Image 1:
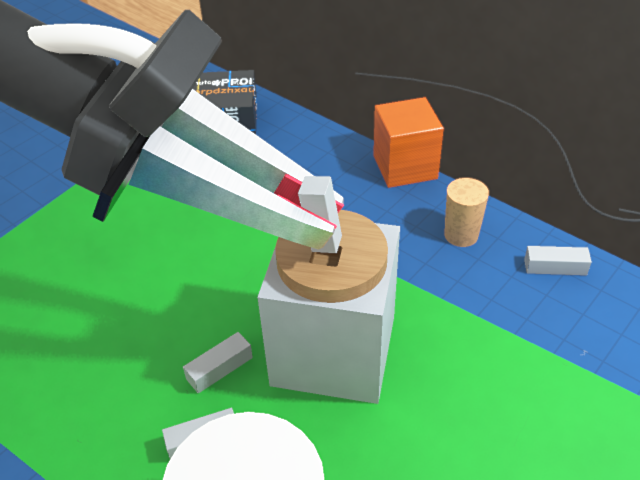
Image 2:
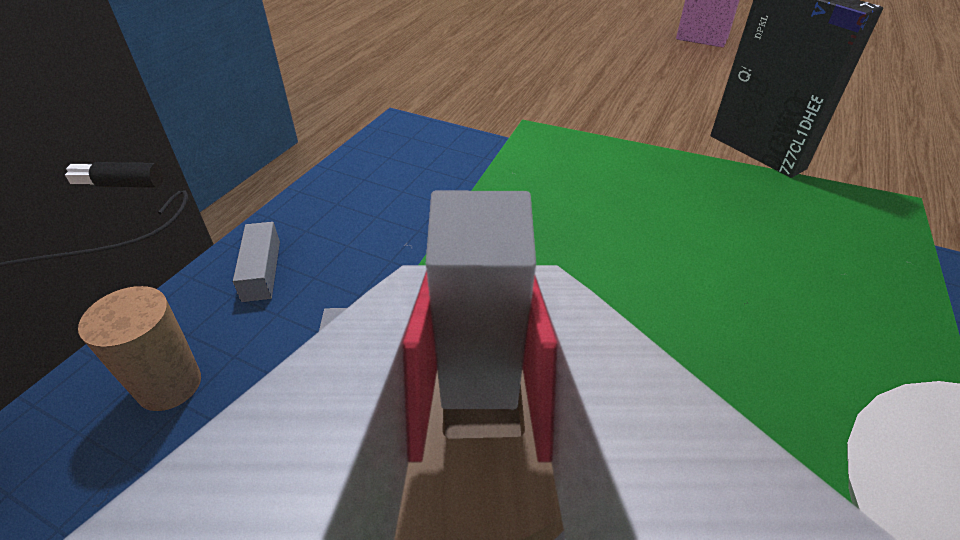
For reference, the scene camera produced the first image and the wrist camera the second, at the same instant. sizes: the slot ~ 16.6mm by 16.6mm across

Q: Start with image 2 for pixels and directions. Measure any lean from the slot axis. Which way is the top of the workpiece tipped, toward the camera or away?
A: toward
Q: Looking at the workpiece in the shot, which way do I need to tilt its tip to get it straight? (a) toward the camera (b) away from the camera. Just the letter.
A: a
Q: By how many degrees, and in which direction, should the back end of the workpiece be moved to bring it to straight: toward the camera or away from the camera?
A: 7.4°, away from the camera
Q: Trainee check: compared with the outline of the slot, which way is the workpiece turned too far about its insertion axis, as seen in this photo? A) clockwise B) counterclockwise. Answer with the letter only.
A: A
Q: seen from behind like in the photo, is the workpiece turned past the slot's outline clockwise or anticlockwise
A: clockwise
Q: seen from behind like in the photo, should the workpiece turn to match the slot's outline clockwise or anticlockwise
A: anticlockwise
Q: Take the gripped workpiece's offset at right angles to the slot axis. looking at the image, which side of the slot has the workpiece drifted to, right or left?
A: left
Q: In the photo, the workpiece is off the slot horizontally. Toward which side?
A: The left side
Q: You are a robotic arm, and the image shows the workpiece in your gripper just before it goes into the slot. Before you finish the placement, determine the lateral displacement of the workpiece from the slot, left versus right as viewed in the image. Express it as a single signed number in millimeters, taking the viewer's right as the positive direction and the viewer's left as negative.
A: -1 mm
